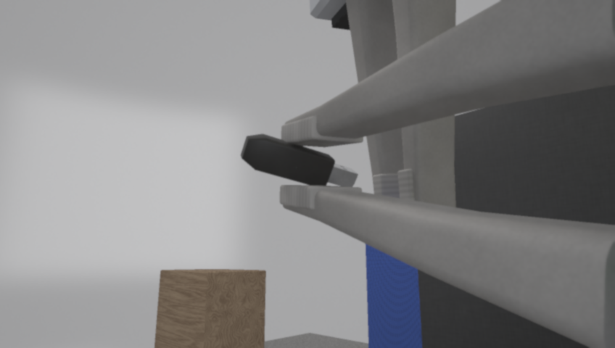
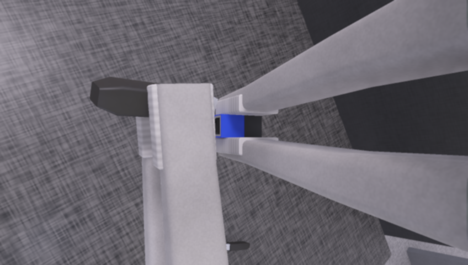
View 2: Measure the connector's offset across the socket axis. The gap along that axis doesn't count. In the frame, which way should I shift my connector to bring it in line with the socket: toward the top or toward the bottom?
bottom
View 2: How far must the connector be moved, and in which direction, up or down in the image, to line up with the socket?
9.6 mm down
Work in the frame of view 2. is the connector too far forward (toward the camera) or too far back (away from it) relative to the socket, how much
too far forward, 16.0 mm
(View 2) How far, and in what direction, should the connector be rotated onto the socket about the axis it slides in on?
24 degrees counterclockwise
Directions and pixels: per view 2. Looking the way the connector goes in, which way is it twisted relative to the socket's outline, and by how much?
Clockwise, 24°
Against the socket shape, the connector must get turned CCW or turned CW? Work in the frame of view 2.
CCW
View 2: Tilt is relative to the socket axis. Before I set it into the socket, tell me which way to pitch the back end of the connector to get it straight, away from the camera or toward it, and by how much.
Away from the camera by 14°
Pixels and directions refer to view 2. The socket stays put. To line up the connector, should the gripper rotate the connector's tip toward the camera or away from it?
Rotate the tip 14° toward the camera.
